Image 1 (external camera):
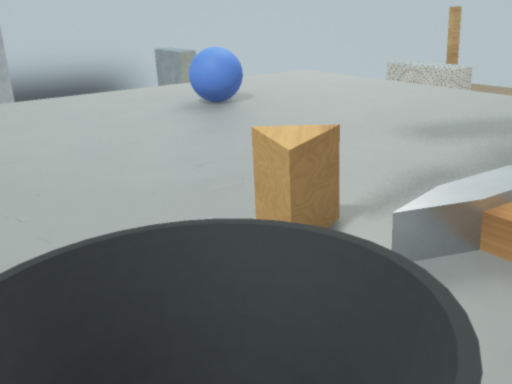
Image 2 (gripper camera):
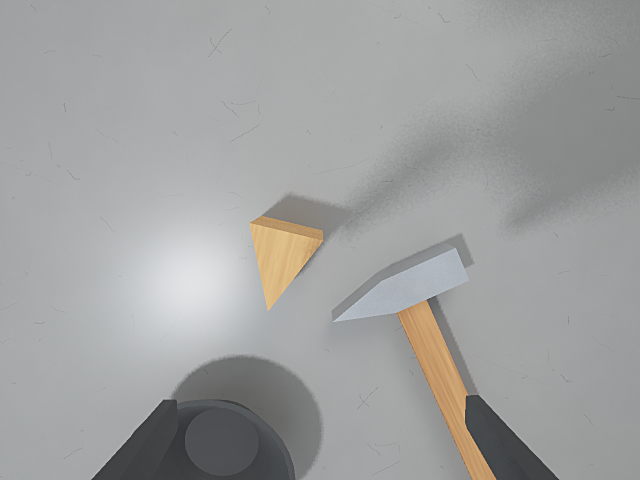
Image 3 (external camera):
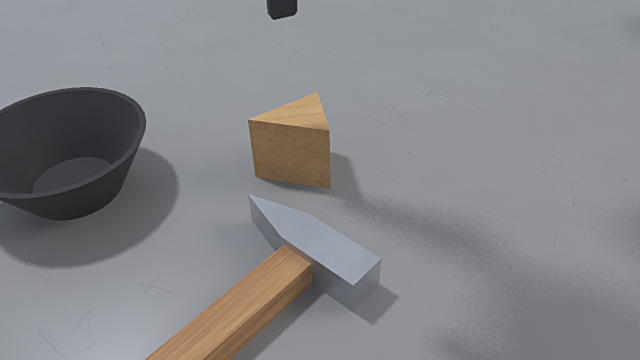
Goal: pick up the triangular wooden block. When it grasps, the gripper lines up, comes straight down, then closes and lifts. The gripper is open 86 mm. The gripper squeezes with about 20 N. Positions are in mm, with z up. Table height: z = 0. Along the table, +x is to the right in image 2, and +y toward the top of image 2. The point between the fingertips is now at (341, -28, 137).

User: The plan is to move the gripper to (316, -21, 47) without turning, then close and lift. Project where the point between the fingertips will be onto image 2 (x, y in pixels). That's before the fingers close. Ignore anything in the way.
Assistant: (272, 299)

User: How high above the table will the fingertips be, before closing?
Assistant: 47 mm

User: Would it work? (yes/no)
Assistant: no

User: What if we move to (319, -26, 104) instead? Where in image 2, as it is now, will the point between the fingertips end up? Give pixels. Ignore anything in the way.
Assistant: (262, 354)

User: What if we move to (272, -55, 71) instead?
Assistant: (173, 384)

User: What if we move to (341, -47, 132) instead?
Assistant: (321, 454)

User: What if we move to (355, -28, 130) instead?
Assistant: (367, 397)
